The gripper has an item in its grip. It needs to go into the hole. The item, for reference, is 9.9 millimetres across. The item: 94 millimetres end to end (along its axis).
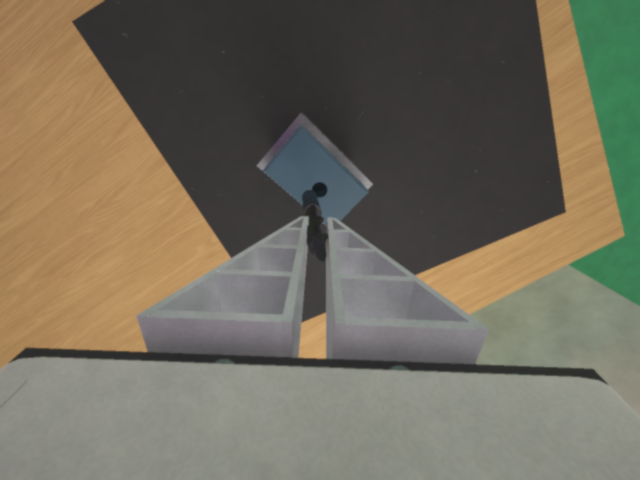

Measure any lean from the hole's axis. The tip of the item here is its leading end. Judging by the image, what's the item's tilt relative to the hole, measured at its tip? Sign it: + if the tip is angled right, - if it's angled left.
-2°

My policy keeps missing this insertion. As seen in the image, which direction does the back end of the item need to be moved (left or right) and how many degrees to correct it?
Left, 2 degrees

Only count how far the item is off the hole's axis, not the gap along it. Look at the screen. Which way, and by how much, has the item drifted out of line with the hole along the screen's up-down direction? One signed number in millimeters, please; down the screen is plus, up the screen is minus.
-3 mm

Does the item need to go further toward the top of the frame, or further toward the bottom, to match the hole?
Further toward the bottom

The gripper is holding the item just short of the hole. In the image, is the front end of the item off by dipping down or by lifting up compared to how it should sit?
down

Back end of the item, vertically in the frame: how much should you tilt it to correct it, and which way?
3°, down

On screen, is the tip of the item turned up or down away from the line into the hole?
down

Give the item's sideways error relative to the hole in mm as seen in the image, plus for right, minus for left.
-8 mm
